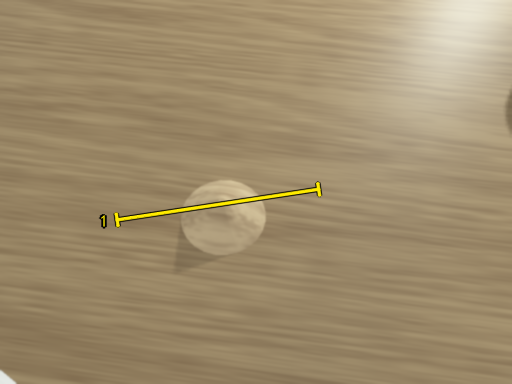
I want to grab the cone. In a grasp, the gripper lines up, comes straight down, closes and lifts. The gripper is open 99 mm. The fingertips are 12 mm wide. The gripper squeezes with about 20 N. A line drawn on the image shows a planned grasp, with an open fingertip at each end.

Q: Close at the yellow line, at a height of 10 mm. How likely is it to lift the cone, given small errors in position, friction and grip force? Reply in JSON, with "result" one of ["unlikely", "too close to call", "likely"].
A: {"result": "unlikely"}
